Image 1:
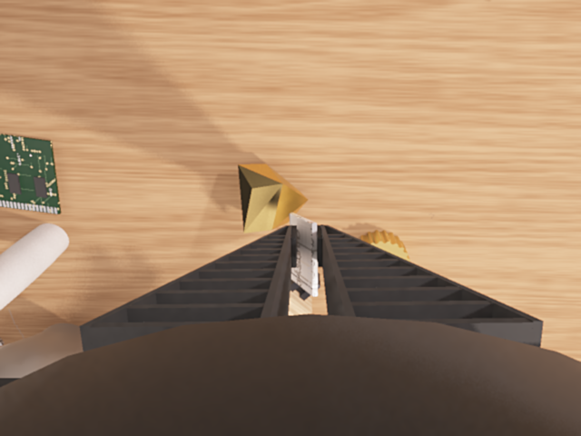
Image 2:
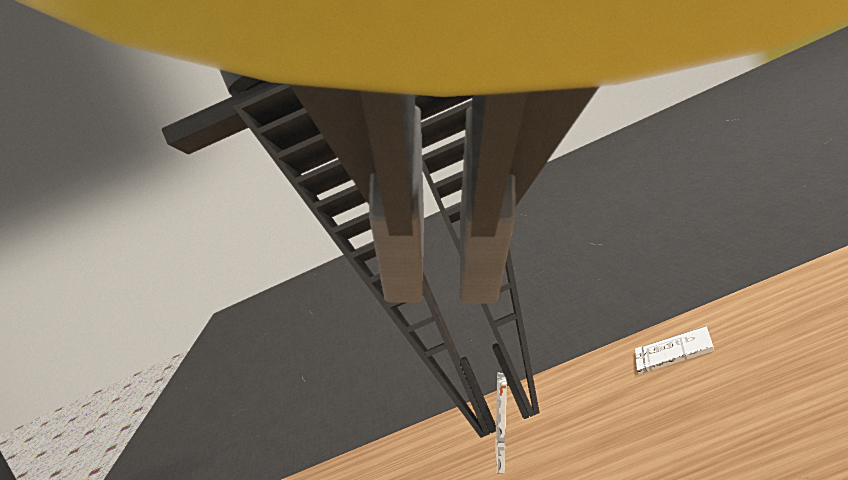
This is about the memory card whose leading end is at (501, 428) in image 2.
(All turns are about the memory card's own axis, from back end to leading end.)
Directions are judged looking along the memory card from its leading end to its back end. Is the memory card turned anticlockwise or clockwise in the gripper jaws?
Clockwise
